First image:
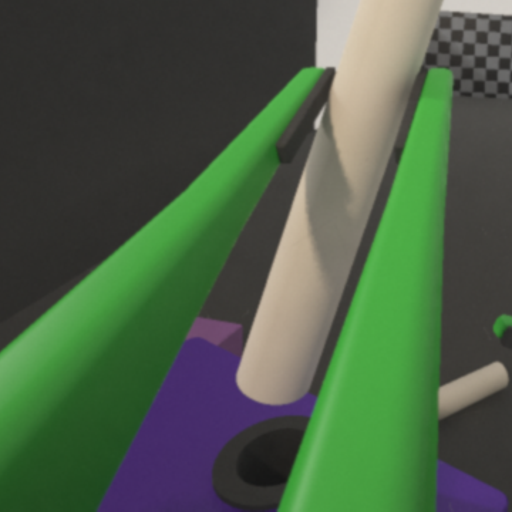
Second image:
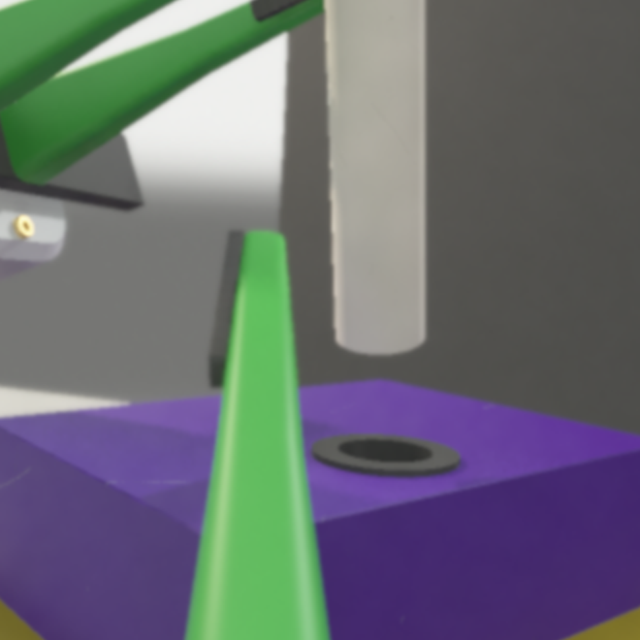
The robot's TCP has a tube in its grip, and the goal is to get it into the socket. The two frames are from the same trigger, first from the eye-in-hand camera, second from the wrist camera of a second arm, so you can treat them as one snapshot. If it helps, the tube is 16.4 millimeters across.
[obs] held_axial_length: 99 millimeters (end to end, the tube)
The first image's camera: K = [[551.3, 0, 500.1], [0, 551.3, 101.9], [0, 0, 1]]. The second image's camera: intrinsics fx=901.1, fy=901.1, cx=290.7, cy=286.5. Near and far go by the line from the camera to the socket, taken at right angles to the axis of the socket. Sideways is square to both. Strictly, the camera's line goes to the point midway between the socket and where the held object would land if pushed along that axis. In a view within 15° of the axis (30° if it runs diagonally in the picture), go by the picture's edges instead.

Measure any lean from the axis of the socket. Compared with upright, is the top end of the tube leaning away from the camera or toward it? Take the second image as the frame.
toward

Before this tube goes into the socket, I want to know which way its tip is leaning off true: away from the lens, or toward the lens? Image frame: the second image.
Away from the lens

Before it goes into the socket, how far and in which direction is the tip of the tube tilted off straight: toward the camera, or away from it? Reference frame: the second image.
16° away from the camera

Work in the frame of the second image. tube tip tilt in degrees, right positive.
3

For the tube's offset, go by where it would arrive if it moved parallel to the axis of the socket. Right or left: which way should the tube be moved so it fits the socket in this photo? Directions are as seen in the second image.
right

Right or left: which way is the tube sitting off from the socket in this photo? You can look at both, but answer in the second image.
left

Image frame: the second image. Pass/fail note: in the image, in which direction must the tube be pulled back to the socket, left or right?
Right

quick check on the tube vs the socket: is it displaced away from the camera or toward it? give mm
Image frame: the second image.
away from the camera, 0.7 mm
